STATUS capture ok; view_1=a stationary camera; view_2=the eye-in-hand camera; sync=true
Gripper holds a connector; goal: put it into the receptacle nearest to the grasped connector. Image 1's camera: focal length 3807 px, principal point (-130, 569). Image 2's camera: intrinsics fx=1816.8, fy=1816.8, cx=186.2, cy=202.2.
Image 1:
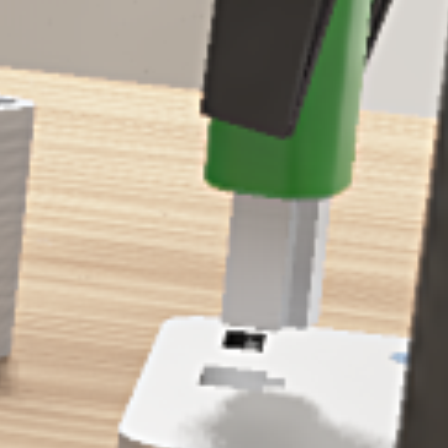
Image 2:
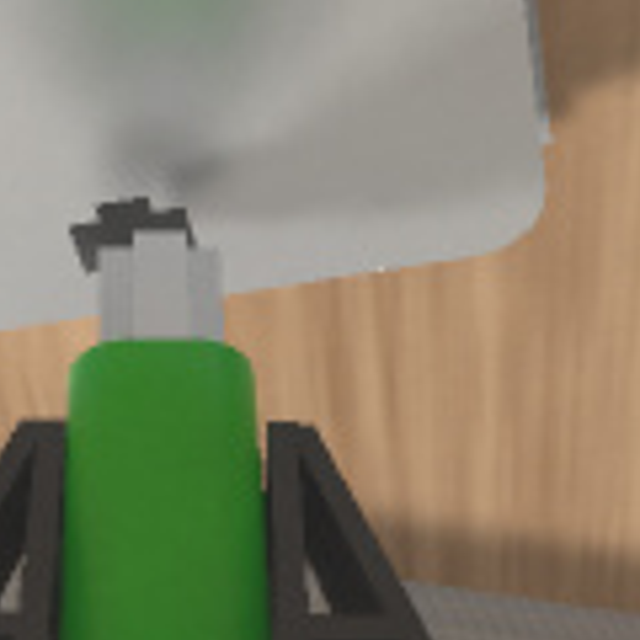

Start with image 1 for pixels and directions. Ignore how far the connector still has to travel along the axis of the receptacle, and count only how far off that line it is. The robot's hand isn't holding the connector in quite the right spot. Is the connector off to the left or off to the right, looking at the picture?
It's off to the right.
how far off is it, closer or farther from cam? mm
closer, 3 mm
